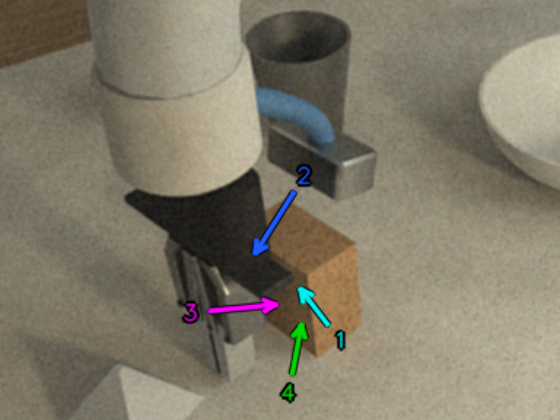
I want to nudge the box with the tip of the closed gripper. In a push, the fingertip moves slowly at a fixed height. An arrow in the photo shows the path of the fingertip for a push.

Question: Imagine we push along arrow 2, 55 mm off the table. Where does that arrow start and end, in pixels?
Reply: From [293, 192] to [255, 253]

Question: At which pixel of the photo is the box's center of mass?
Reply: [301, 278]

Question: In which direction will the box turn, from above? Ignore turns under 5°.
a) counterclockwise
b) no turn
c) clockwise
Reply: a
